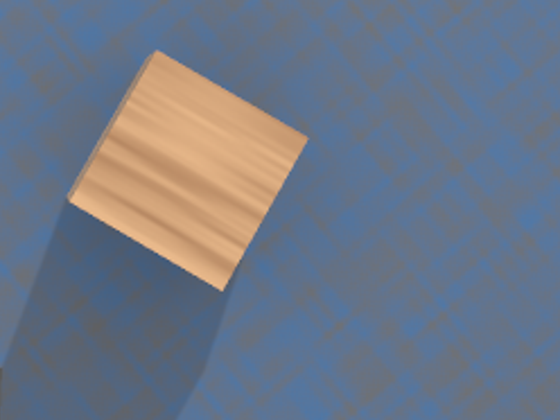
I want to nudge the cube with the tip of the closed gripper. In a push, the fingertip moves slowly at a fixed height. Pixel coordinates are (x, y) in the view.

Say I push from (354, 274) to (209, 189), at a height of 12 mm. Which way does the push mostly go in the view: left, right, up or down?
left

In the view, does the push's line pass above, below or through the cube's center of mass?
Through it

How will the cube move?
It slides along with almost no turn.
